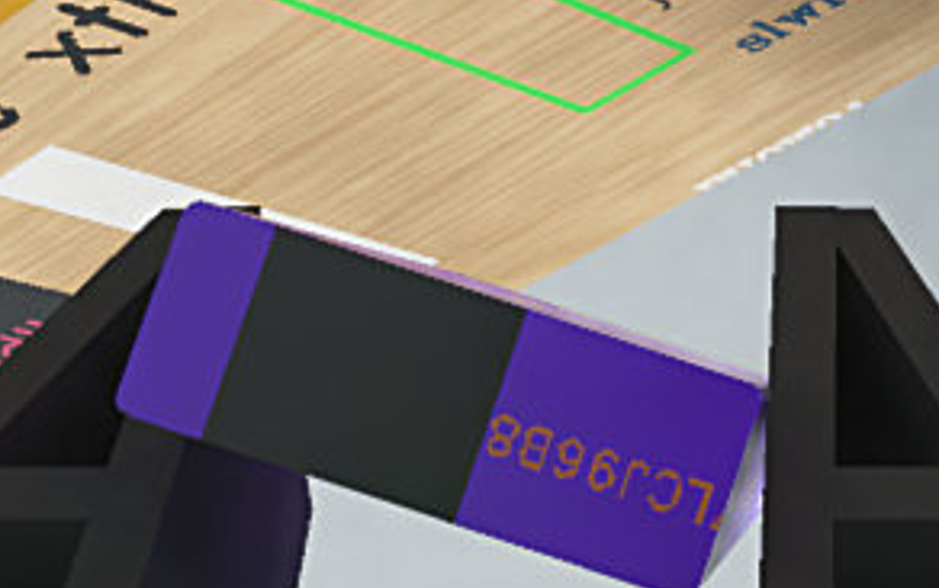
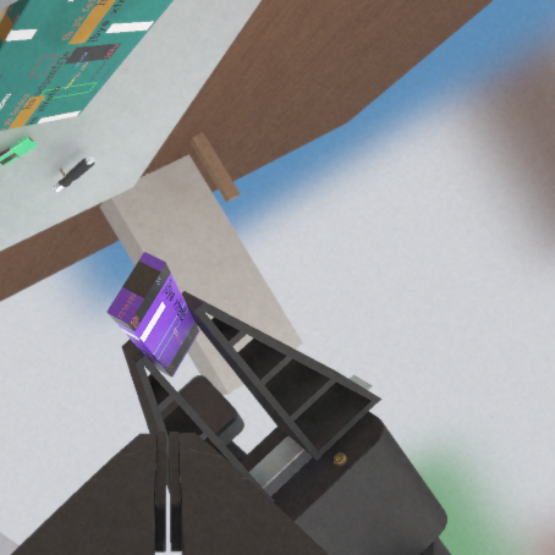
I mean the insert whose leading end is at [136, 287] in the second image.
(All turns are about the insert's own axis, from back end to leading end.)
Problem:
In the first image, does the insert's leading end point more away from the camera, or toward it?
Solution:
Away
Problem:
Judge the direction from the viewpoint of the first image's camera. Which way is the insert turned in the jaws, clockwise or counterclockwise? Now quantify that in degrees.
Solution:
Clockwise, 18°
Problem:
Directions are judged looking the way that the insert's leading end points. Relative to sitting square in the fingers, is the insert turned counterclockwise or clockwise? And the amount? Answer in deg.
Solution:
Clockwise, 18°
